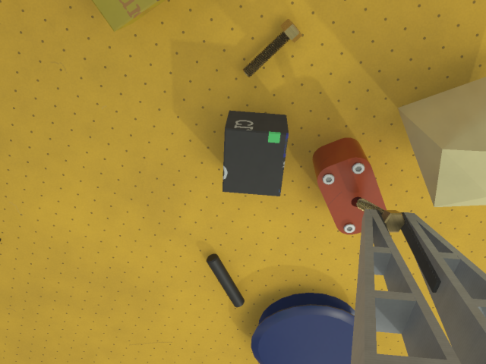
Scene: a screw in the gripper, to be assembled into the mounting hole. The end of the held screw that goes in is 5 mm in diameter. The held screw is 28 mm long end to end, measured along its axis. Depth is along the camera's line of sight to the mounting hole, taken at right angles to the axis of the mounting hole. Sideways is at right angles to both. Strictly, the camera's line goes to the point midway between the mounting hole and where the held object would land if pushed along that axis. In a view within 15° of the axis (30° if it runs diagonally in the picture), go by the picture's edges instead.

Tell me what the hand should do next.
Tilt the screw's back end 19° to the left and 11° further from the camera, pivoting on its tip. Shift the screw 1.4 mm to the left and 1.0 mm further from the camera. Then slide it straight in.
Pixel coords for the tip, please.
(361, 203)
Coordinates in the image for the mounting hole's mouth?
(357, 201)
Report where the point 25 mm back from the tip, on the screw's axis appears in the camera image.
(391, 220)
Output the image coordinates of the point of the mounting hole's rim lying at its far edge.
(359, 206)
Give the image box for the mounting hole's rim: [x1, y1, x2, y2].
[351, 196, 363, 206]
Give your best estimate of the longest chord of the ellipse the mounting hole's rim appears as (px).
12 px
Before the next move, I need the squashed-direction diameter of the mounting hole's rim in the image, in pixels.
10 px
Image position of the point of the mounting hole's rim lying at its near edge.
(355, 197)
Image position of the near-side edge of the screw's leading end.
(359, 199)
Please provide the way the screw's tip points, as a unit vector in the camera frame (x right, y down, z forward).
[-0.16, -0.22, 0.96]
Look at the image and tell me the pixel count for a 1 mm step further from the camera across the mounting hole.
1.8
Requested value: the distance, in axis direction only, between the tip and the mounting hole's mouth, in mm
3.5 mm
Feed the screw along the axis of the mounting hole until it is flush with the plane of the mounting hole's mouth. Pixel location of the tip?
(359, 199)
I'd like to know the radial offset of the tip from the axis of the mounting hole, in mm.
1.7 mm
